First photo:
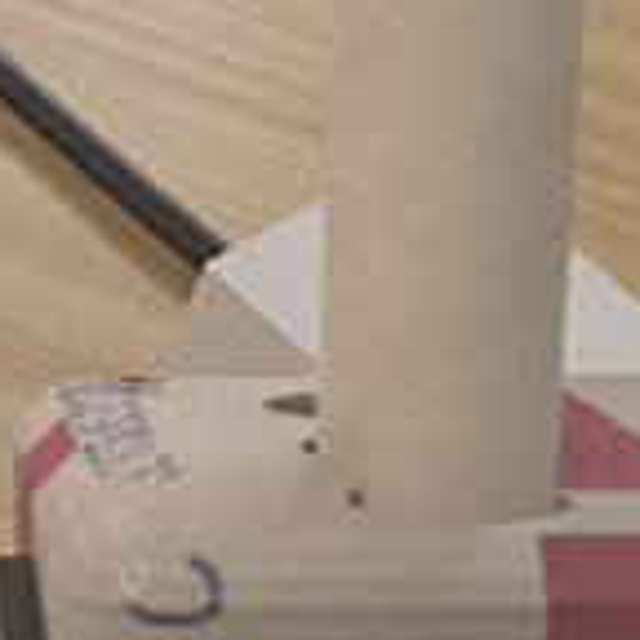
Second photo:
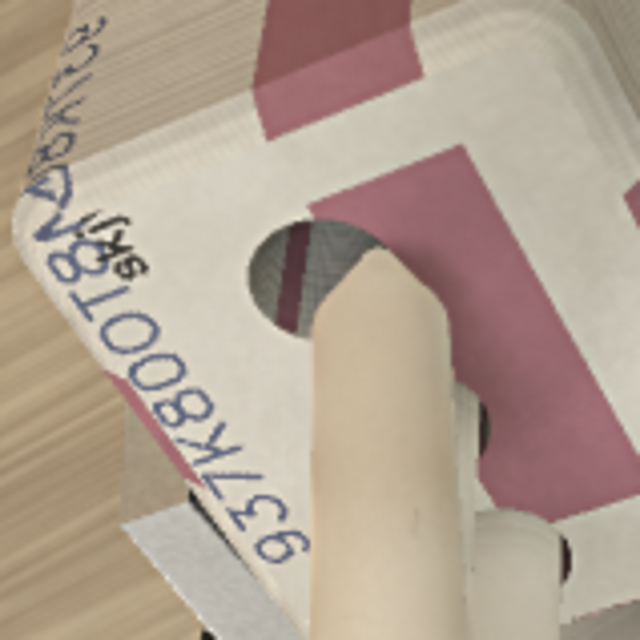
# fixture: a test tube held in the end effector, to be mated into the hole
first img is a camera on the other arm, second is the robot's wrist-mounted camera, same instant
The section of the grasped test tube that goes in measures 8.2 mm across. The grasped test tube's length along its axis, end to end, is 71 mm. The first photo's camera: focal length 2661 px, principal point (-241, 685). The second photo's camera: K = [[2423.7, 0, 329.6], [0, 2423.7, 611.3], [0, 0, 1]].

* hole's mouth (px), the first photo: (354, 405)
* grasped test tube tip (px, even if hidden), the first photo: (431, 391)
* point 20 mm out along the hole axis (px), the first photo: (370, 22)
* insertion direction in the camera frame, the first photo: [0.02, 0.97, 0.26]
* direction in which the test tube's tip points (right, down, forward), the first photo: [-0.07, 0.96, 0.26]
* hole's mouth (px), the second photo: (324, 282)
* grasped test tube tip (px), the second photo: (378, 261)
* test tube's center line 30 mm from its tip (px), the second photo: (387, 583)
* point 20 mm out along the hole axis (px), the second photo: (295, 495)
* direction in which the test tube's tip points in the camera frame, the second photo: [0.00, -0.67, 0.74]
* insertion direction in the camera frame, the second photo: [0.08, -0.71, 0.70]
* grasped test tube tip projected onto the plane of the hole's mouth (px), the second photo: (379, 255)
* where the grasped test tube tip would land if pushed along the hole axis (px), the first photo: (430, 403)

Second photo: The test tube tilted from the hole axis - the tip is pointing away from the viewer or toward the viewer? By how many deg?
away, 3.1°

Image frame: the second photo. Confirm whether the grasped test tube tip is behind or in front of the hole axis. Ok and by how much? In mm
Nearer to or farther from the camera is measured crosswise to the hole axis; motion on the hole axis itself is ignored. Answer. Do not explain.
in front, 2.6 mm

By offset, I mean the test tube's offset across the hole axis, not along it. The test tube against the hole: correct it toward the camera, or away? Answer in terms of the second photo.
away

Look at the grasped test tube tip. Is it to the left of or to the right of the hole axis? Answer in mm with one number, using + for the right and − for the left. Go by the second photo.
3.2

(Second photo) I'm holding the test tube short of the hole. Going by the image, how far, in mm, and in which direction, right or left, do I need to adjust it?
3.2 mm, left
